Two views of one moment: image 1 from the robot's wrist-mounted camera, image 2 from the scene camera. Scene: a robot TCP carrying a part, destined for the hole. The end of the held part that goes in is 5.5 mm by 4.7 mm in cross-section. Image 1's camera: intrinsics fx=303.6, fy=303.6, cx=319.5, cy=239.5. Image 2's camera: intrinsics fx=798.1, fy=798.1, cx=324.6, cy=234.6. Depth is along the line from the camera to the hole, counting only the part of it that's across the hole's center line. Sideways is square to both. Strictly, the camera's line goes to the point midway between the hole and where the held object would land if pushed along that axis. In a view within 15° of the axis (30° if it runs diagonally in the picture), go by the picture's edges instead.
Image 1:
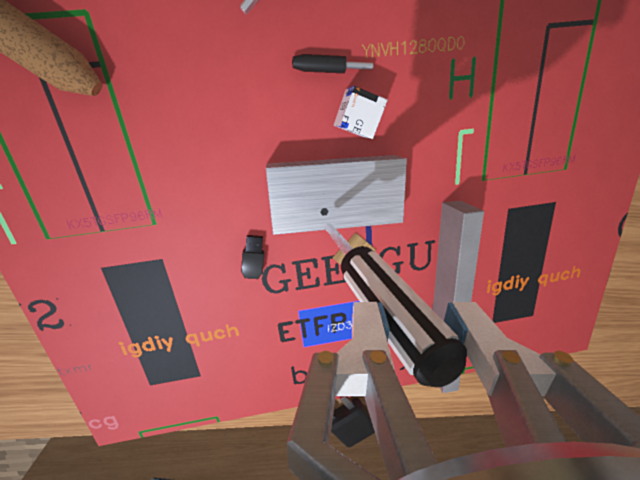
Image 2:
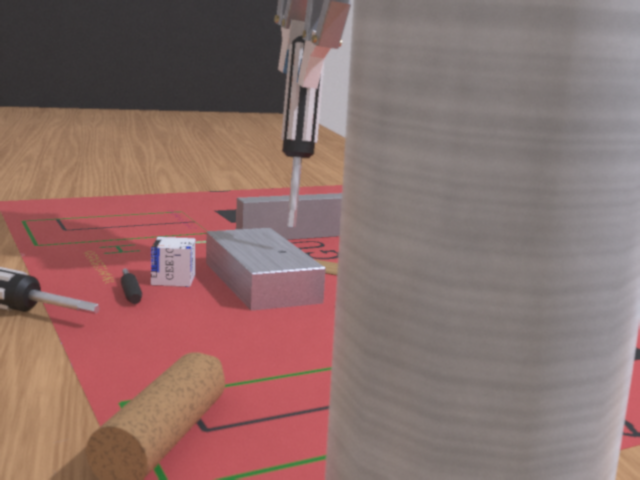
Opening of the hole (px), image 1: (324, 211)
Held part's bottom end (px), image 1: (328, 226)
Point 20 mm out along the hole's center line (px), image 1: (329, 220)
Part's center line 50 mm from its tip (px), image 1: (362, 268)
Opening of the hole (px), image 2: (282, 251)
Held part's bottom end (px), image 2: (291, 226)
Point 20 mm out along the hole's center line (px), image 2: (283, 219)
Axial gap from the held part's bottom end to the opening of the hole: 1.6 cm
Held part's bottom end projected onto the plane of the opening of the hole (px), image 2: (290, 251)
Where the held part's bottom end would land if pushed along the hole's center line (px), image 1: (324, 219)
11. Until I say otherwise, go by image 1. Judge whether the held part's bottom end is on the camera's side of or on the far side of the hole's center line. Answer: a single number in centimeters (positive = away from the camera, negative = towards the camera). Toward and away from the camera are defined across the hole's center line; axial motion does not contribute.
0.5
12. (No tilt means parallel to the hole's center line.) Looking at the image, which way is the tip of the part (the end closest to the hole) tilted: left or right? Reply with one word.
left
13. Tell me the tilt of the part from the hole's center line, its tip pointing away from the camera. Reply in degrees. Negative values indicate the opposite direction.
-11
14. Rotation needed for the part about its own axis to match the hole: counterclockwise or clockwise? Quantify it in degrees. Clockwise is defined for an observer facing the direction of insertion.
Can't tell exactly from this view: somewhere between 14 degrees clockwise and 17 degrees counterclockwise. A closer look or another angle would help.
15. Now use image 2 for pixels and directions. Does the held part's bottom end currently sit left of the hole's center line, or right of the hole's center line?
Right
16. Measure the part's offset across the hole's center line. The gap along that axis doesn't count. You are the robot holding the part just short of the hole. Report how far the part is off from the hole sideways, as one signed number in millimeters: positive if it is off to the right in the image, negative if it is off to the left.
+5 mm
